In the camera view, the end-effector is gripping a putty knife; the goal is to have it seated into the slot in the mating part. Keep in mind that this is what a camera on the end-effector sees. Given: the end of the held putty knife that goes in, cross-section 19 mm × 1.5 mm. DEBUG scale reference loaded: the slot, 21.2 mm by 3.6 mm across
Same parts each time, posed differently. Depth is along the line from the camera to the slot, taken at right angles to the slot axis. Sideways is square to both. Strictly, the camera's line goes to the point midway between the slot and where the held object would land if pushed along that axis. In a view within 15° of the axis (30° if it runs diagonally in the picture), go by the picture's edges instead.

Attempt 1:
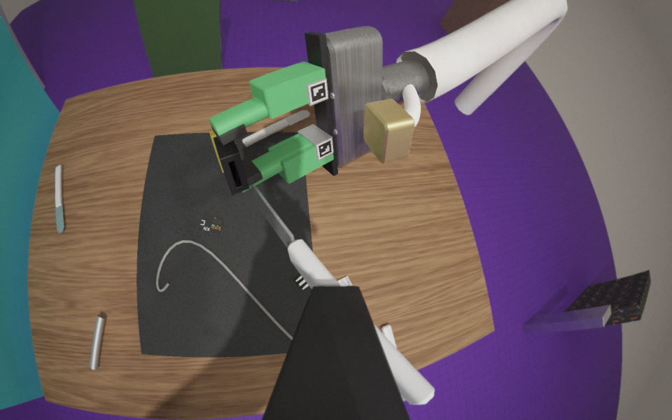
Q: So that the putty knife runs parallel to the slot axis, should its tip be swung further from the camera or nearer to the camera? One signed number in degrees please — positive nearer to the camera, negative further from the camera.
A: -1
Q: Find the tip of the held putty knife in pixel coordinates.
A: [252, 190]
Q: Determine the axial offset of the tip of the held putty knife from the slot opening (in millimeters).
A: 21.2 mm

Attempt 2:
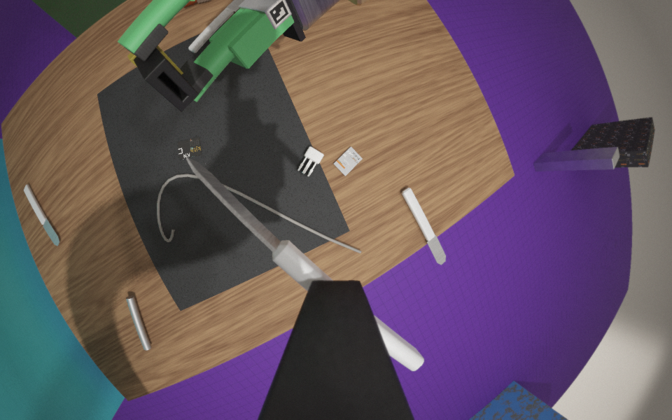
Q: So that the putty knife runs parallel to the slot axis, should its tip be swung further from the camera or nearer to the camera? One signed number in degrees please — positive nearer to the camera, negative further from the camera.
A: -21
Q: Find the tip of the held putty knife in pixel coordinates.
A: [191, 159]
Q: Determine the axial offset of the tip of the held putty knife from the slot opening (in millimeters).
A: 40.3 mm

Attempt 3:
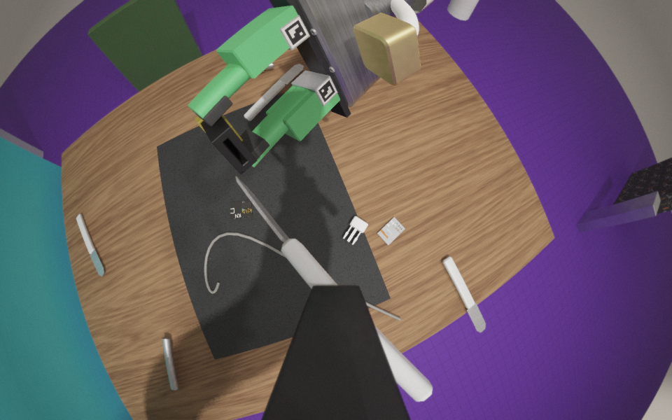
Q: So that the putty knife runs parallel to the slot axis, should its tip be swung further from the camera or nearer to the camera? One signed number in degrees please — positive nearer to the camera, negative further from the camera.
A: -9
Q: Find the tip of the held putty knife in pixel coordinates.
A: [240, 180]
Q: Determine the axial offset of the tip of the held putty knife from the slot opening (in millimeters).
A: 12.3 mm

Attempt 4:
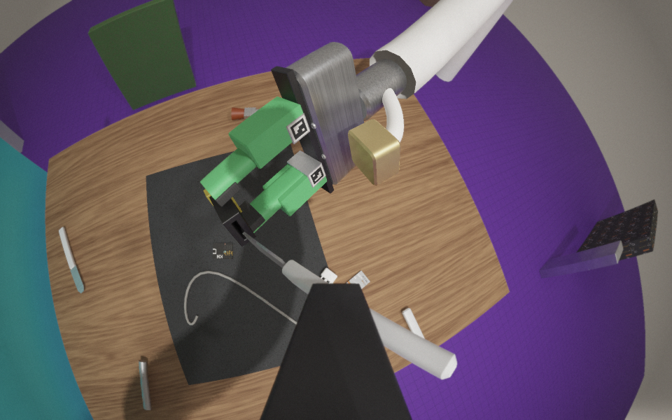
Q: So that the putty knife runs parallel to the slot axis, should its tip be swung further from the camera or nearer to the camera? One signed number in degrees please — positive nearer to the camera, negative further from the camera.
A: 18
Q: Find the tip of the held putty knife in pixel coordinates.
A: [247, 237]
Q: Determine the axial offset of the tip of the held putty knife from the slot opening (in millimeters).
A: 11.6 mm

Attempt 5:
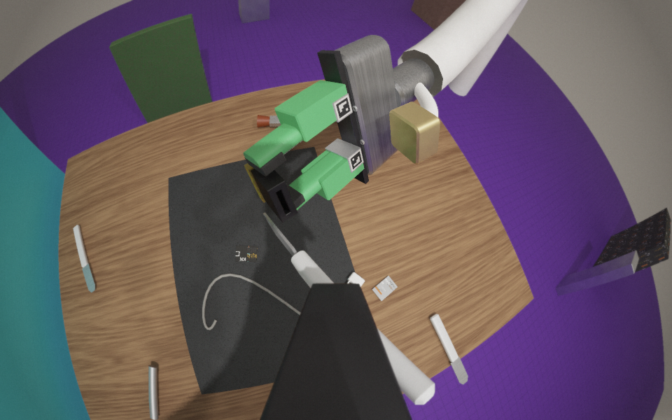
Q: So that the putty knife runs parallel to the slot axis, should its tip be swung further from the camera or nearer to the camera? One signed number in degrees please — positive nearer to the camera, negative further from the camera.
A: 9
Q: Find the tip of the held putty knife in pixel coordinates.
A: [266, 218]
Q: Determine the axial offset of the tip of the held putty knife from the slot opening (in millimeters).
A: 0.9 mm

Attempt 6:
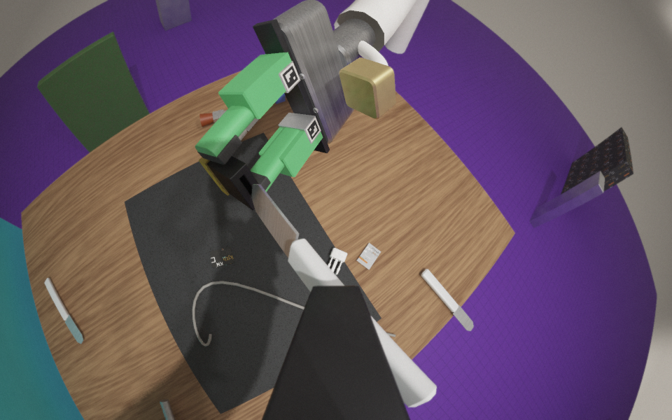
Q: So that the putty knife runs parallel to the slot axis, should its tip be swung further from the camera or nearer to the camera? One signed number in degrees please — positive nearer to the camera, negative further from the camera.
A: 3
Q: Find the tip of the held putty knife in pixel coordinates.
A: [252, 190]
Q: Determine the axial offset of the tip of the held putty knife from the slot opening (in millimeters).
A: 3.2 mm

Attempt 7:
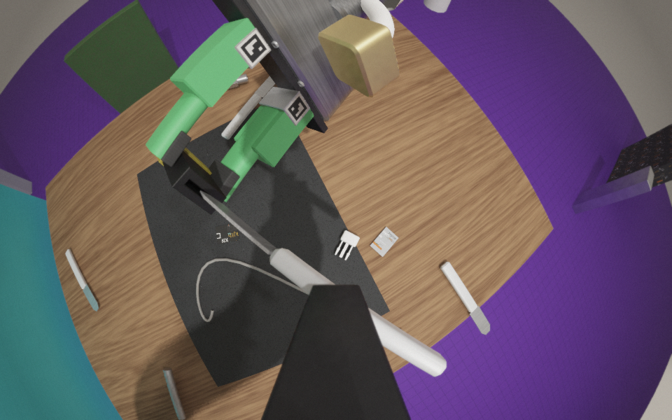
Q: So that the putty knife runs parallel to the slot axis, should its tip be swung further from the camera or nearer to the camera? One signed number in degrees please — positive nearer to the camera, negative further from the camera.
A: -16
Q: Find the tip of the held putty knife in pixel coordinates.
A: [205, 193]
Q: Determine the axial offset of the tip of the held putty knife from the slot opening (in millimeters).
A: 2.2 mm
